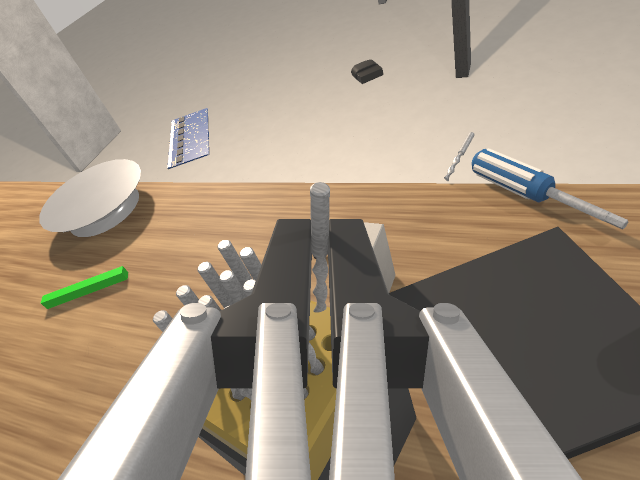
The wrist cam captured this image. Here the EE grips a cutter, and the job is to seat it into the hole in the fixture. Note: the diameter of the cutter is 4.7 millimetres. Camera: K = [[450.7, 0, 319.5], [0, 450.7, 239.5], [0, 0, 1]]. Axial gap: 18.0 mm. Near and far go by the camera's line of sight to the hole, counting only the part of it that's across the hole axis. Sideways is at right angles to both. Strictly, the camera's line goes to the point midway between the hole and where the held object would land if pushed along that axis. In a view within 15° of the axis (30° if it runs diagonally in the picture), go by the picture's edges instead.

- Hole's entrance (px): (330, 342)
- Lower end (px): (320, 309)
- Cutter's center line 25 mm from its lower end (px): (320, 264)
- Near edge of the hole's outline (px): (333, 349)
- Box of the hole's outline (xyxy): [322, 335, 338, 350]
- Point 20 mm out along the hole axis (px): (315, 311)
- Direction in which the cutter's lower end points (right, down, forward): [0.00, 0.64, 0.77]
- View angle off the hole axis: 34 deg
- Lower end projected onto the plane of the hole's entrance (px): (333, 337)
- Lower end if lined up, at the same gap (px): (317, 314)

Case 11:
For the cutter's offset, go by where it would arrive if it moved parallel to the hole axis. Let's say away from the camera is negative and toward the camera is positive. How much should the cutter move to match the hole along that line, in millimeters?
+1.4 mm

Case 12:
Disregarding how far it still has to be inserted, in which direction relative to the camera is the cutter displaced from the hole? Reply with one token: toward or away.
away

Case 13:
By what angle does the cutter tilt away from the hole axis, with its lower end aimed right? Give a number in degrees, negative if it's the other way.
-12

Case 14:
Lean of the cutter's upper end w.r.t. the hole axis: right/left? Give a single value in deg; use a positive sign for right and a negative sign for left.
12

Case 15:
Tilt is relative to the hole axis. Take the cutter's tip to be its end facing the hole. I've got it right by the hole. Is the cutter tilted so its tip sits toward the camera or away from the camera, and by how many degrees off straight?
Tip away from the camera, 10°

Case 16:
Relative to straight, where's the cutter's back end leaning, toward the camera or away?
It's leaning toward the camera.
